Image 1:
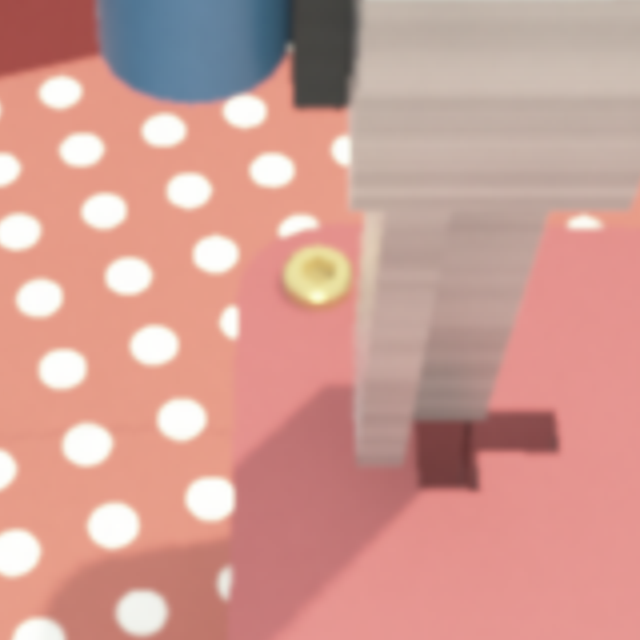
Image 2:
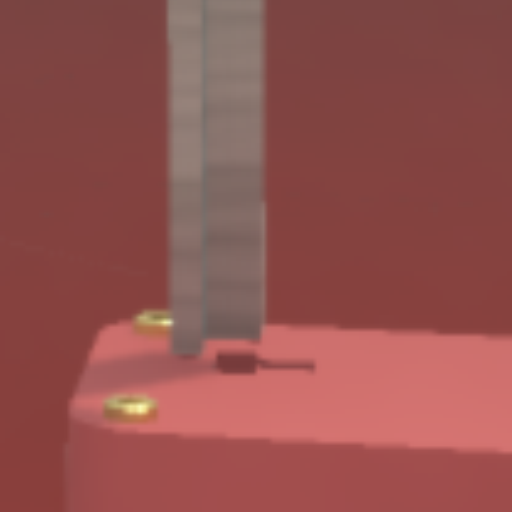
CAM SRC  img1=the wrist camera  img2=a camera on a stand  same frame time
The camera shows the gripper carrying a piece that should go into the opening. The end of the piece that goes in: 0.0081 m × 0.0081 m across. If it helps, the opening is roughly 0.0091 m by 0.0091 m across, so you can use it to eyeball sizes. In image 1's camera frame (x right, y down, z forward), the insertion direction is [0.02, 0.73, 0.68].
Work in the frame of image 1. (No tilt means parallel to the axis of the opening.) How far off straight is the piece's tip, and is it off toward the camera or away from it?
20°, away from the camera

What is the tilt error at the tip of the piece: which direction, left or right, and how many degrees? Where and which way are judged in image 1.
Left, 2°

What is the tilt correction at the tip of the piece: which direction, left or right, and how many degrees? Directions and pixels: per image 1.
Right, 2°
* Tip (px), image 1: (419, 403)
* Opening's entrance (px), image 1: (486, 430)
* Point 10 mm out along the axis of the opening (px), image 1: (499, 331)
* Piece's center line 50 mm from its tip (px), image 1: (488, 57)
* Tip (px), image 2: (217, 334)
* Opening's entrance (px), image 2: (264, 364)
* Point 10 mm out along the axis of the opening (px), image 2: (268, 257)
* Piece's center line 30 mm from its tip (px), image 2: (217, 47)
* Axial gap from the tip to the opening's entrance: 2.6 mm
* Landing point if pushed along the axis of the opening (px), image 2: (216, 361)
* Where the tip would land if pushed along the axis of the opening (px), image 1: (416, 427)

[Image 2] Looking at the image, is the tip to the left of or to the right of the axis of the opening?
Left

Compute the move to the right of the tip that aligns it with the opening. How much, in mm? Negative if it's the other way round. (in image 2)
4.4
